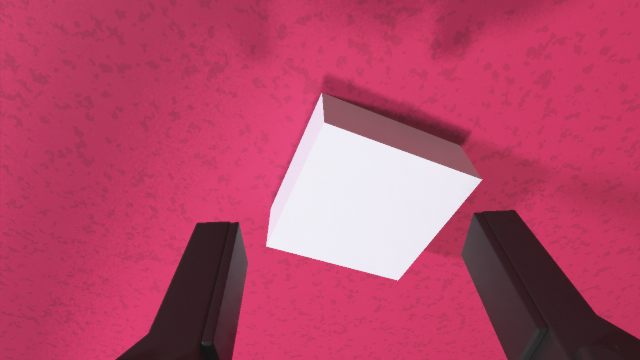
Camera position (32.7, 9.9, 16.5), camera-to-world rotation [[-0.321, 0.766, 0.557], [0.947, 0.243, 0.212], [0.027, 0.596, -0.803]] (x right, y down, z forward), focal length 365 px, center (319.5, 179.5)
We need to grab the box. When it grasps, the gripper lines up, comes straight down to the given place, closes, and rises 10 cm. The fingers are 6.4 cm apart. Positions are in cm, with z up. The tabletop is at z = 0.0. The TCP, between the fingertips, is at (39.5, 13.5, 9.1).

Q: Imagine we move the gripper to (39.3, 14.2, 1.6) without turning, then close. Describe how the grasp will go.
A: It slips out as the fingers close.

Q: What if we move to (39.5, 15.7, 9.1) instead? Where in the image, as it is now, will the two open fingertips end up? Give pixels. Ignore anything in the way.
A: (316, 258) and (529, 249)

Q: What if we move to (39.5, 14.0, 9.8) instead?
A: (259, 263) and (489, 253)
